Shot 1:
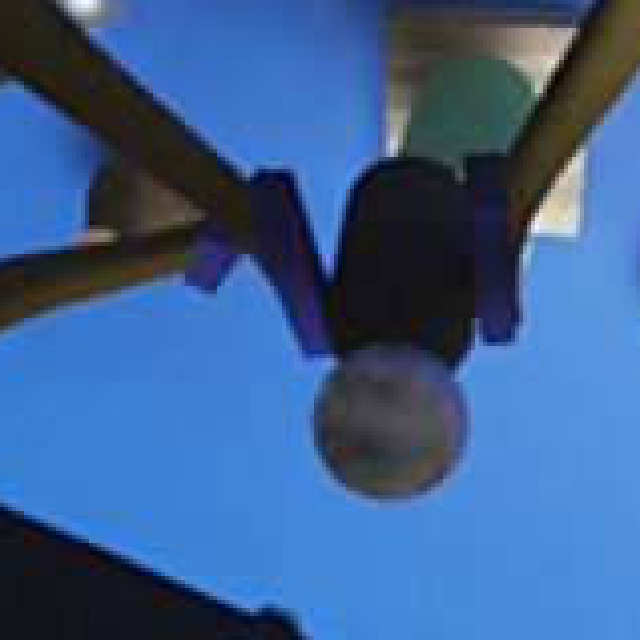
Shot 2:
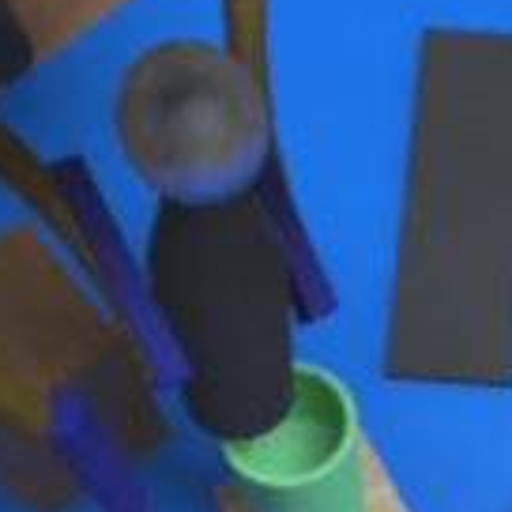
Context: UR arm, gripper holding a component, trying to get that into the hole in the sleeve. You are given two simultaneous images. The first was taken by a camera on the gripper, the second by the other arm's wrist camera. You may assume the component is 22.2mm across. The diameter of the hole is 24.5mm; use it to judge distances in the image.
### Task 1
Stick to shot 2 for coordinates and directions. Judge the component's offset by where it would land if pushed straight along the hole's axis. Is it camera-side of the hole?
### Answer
No.
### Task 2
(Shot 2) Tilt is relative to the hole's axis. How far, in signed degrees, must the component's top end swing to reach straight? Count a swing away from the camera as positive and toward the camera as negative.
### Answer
-3°
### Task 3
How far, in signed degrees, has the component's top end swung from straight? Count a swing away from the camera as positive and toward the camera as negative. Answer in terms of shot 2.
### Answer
+3°
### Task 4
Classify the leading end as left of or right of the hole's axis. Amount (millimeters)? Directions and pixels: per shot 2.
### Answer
left, 7.4 mm
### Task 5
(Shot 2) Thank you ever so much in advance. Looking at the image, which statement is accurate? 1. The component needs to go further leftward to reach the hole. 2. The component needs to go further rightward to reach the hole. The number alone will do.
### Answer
2
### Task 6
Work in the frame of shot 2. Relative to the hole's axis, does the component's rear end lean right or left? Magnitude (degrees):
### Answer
right, 5 degrees
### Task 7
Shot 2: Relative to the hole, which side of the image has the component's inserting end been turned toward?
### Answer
Left
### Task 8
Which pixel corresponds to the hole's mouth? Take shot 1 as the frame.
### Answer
[450, 237]
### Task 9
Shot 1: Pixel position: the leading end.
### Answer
[409, 215]
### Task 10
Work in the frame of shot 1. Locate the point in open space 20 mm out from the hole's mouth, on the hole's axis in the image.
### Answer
[437, 294]
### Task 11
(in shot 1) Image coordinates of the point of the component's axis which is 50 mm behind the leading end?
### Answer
[395, 367]
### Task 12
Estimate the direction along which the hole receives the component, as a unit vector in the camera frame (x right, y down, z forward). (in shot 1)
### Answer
[0.10, -0.58, 0.81]
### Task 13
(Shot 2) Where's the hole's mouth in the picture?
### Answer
[287, 422]
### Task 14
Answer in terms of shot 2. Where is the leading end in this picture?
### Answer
[239, 393]
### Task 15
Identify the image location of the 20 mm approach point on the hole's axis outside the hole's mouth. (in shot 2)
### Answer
[274, 371]
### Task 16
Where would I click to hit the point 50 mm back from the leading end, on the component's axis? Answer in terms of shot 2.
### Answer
[206, 200]
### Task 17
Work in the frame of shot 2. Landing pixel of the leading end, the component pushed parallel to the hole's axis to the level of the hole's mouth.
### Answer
[244, 407]
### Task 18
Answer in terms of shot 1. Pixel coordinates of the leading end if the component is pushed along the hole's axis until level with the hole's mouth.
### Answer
[414, 200]
